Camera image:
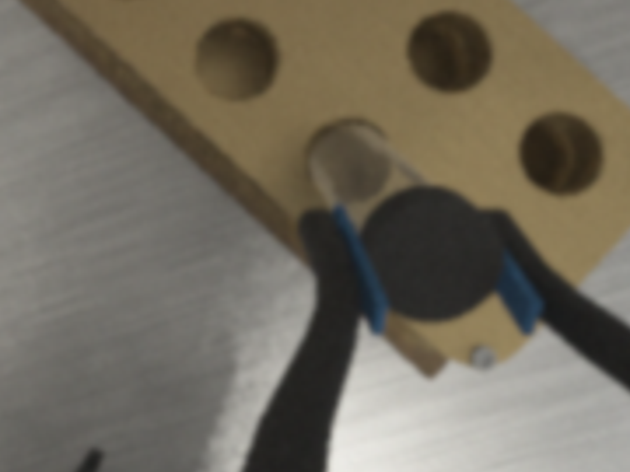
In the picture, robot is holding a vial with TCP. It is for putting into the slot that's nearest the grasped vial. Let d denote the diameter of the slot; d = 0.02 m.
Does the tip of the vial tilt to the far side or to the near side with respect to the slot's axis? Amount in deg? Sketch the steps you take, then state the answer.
Tip at x=349, y=162
50 mm back along its center line: x=413, y=235
If it were straight, that would be at x=427, y=145
The difference has a component of 29.6 px to the near side
At about 5.62 px/mm, that's 29.6 / 5.62 = 5.3 mm
Its tail end leans asin(5.3 / 50) = 6° that way, so its tip points to the far side
So: far side, 6°

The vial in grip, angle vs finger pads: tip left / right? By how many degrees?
right, 2°

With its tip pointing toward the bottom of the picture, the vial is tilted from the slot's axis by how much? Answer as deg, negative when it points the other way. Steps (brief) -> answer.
Tip at x=349, y=162
50 mm back along its center line: x=413, y=235
If it were straight, that would be at x=427, y=145
The difference has a component of 85.8 px toward the bottom of the picture
At about 5.65 px/mm, that's 85.8 / 5.65 = 15.2 mm
Its tail end leans asin(15.2 / 50) = 18° that way, so its tip points toward the top of the picture
So: -18
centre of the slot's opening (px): x=348, y=159
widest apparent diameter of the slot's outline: 83 px
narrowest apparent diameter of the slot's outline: 82 px
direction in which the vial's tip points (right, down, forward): [0.04, -0.28, 0.96]
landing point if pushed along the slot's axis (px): x=341, y=164
